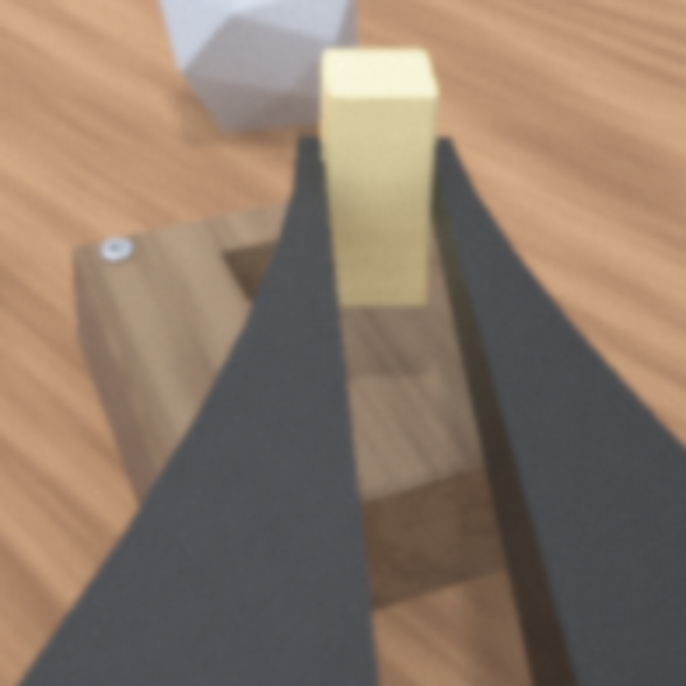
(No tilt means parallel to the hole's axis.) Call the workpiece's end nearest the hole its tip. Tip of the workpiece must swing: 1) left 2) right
2
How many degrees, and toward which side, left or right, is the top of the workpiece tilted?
2 degrees, right
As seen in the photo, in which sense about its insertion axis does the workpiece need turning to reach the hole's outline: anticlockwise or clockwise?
anticlockwise
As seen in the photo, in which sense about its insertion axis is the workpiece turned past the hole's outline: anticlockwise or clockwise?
clockwise
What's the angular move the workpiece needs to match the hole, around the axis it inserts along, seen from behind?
19 degrees counterclockwise
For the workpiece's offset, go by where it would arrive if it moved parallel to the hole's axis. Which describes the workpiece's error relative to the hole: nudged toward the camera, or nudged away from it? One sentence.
It's nudged toward the camera.
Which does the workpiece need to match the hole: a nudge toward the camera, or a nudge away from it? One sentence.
It needs a nudge away from the camera.
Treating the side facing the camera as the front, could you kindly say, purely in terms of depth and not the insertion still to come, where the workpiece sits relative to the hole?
In front of it
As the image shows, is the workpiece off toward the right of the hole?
Yes
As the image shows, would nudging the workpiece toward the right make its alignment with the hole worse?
Yes
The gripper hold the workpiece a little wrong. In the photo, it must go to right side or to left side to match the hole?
Left side
